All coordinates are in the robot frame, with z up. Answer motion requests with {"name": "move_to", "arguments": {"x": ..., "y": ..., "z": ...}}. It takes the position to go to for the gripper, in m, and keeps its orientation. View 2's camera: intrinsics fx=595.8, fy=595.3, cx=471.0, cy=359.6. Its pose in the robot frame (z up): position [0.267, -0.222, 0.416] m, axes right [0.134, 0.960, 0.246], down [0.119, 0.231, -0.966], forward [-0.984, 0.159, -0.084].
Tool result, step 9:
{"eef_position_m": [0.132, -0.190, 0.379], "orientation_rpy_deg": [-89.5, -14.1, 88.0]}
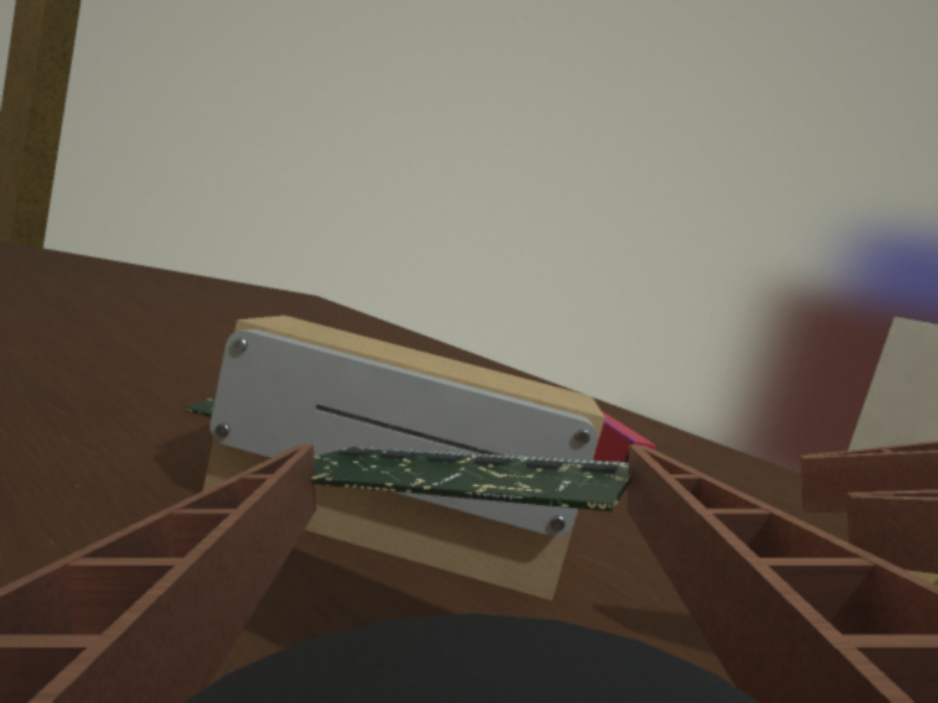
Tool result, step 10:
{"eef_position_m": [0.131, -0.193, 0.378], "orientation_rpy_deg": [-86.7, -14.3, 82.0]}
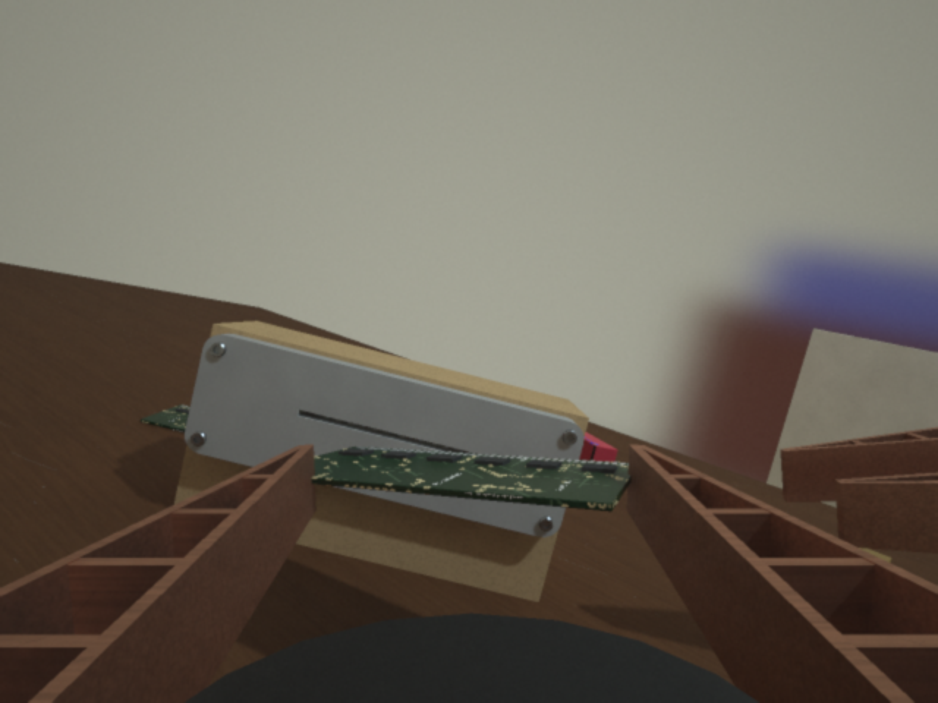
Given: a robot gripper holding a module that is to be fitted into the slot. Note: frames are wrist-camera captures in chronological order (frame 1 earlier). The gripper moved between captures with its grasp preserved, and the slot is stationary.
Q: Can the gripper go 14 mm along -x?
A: {"name": "move_to", "arguments": {"x": 0.117, "y": -0.193, "z": 0.378}}

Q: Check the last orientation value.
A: [-86.7, -14.3, 82.0]
